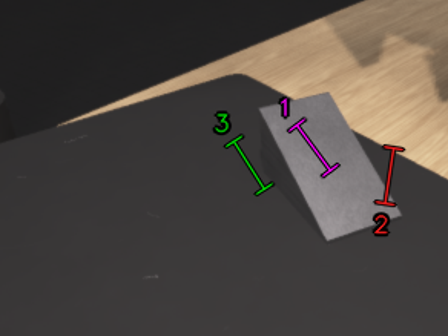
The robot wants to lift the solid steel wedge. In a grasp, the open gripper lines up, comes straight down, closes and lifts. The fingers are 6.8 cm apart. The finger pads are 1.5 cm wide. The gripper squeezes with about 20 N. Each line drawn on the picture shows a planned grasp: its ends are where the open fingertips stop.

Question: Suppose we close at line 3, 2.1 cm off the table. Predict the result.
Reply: The fingers miss it, and close on air.
